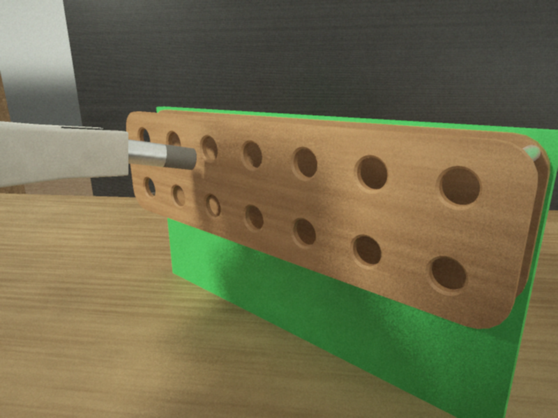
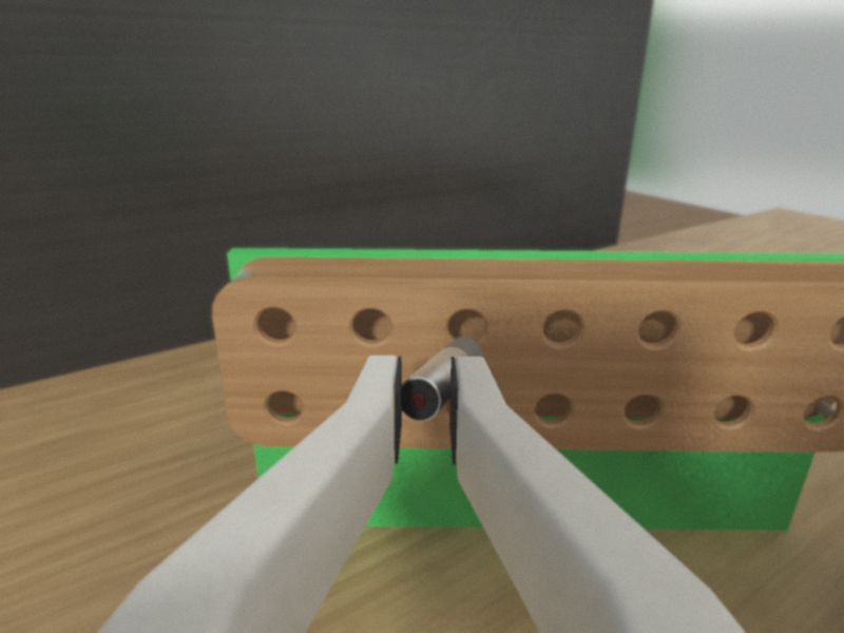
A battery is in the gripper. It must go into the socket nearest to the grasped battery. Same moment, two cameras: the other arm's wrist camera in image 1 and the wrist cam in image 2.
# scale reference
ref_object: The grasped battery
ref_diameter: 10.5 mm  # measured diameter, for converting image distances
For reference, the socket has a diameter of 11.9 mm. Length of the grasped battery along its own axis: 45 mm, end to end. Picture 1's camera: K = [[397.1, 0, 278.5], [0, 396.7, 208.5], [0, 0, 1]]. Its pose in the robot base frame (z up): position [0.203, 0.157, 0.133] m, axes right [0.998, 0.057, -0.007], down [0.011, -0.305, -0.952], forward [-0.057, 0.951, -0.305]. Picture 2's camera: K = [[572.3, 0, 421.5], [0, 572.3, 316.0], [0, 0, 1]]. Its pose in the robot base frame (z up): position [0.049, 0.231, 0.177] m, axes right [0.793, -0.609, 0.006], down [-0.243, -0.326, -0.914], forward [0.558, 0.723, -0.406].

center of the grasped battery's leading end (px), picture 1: [193, 159]
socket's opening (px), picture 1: [208, 149]
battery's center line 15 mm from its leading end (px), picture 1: [161, 155]
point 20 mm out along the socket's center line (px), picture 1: [173, 154]
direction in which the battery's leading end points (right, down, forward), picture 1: [0.84, 0.05, 0.54]
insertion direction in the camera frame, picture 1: [0.66, -0.23, 0.71]
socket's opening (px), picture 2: [467, 328]
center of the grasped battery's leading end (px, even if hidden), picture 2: [465, 353]
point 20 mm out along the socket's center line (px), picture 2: [471, 359]
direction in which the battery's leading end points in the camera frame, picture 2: [0.31, -0.18, 0.93]
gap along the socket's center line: 9 mm
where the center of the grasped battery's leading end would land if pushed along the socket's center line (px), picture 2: [463, 340]
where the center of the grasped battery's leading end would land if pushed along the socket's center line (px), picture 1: [207, 156]
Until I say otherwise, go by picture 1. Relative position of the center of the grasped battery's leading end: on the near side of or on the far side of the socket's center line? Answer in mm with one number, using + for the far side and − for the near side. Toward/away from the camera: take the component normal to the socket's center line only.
2
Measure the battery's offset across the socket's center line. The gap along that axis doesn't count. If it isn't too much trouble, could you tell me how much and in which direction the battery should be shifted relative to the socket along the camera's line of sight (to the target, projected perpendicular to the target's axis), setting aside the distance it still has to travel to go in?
2 mm toward the camera
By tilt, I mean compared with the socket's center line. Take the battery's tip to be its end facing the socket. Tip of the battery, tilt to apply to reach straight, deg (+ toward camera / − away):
-15°
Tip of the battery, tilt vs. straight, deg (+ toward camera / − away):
15°
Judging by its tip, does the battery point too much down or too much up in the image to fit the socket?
down
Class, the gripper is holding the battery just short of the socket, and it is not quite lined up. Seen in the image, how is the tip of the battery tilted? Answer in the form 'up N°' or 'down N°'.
down 16°
